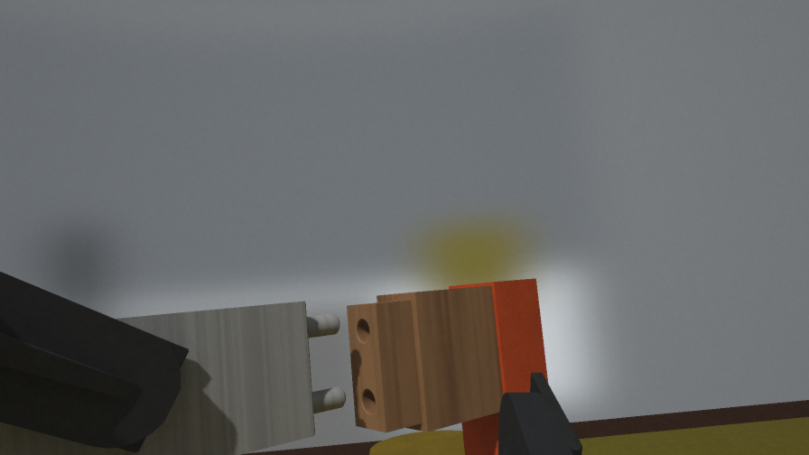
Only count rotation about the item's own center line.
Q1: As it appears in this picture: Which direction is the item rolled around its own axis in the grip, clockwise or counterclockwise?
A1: counterclockwise
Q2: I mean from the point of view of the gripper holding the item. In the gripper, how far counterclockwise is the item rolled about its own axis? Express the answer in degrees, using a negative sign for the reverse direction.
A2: 6.3
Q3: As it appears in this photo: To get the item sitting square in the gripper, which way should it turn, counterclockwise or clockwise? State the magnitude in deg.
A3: clockwise, 6.3°
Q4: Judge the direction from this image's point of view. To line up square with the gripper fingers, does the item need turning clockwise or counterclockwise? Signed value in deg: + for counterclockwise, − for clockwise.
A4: -6.3
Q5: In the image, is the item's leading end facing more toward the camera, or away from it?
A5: away
